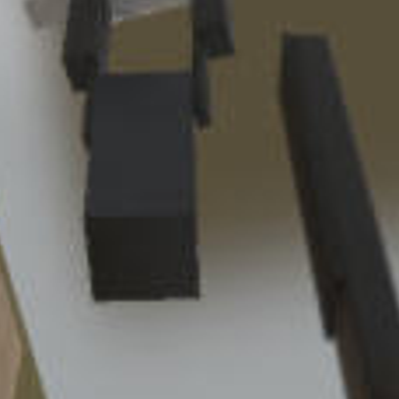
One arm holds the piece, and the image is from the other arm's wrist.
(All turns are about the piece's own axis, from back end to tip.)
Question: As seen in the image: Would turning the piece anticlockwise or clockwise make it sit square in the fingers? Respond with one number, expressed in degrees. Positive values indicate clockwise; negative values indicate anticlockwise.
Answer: -13

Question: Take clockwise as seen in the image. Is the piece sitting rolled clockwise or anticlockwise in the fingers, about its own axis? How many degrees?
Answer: 13 degrees clockwise

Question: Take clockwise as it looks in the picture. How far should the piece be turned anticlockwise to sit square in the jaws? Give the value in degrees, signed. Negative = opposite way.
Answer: 13
